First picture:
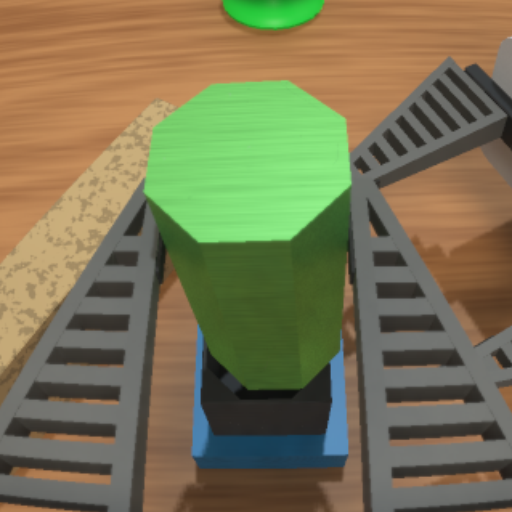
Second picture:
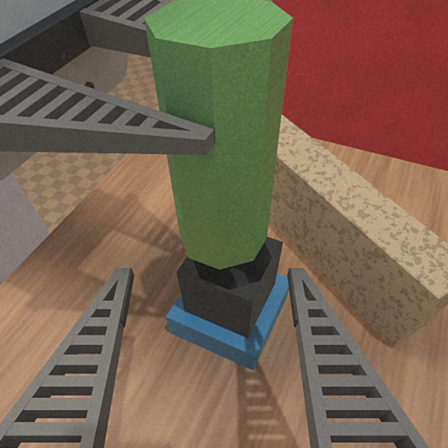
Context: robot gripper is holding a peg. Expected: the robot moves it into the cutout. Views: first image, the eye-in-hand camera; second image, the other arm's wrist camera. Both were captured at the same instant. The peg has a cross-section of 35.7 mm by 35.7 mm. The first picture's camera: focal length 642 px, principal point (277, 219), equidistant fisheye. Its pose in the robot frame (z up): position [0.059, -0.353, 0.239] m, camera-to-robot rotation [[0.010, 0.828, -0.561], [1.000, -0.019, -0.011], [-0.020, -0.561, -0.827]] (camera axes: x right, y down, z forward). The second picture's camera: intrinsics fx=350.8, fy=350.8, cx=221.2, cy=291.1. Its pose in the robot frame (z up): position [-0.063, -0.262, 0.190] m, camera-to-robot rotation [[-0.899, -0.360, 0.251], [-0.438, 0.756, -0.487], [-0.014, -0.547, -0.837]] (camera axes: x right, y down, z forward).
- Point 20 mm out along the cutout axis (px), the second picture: (231, 226)
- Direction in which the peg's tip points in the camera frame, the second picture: [0.02, 0.59, 0.81]
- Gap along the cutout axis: 16.4 mm
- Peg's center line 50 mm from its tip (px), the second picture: (220, 125)
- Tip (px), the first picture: (275, 328)
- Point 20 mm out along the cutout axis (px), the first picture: (263, 315)
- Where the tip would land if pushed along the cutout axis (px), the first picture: (276, 351)
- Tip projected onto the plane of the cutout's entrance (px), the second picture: (223, 258)
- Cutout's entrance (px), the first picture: (265, 343)
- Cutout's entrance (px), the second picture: (231, 256)
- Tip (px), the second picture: (223, 235)
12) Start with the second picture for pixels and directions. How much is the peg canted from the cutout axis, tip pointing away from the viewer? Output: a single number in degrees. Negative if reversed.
-3
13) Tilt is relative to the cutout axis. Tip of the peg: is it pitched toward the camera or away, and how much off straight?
Toward, 3°
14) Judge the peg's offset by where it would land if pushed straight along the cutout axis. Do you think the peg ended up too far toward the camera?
Yes
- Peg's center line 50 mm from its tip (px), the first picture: (260, 237)
